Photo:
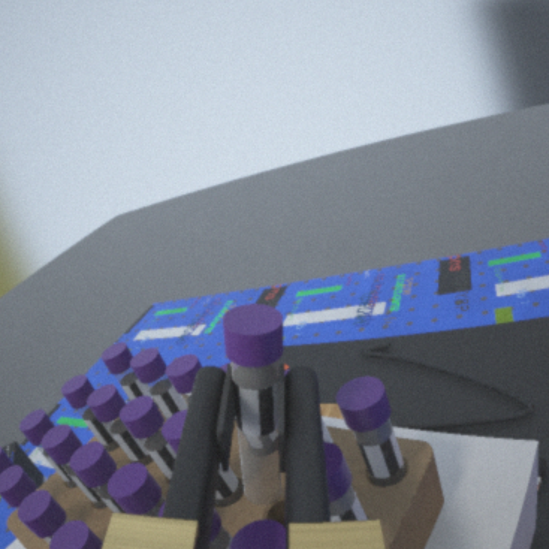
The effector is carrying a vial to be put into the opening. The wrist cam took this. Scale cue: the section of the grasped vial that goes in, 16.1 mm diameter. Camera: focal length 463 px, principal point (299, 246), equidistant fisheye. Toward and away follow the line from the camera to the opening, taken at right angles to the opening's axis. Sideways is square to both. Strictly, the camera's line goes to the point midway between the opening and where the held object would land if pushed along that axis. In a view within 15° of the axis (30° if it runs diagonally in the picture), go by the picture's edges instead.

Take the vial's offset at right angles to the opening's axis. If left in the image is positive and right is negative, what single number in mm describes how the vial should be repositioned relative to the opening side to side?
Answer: -2.6 mm

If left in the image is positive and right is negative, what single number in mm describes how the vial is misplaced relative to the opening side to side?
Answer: +2.6 mm

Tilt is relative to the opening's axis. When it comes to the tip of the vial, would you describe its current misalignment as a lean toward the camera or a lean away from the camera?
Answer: Away

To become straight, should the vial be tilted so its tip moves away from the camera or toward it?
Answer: It should be tilted so its tip moves toward the camera.

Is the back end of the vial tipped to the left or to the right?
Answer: right

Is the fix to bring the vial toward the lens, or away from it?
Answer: Toward the lens, 2.4 mm.

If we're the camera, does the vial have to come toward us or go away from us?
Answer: toward us

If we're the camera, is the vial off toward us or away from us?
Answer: away from us
